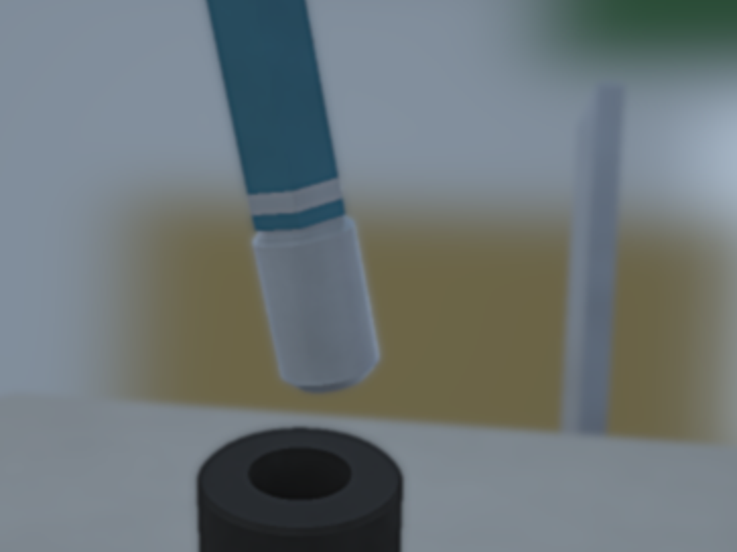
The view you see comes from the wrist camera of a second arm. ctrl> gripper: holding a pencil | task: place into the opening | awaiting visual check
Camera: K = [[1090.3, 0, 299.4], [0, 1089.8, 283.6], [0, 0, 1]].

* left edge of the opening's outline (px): [247, 472]
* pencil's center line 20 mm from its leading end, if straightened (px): [335, 89]

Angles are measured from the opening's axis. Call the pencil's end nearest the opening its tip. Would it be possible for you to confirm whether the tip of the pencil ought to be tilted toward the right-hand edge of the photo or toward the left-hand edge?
It ought to be tilted toward the left-hand edge.

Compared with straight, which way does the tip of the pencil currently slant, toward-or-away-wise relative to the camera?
Toward the camera

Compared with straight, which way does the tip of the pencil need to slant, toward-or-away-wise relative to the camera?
Away from the camera
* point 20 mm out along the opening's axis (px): [299, 209]

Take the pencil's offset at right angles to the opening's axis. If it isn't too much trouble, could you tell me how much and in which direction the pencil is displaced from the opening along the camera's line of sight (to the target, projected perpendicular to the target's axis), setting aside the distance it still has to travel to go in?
1 mm toward the camera
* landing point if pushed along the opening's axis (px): [331, 482]
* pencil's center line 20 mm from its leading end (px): [275, 92]
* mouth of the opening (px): [299, 472]
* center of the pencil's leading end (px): [332, 378]
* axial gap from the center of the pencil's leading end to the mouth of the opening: 8 mm
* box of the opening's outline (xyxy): [247, 447, 351, 500]
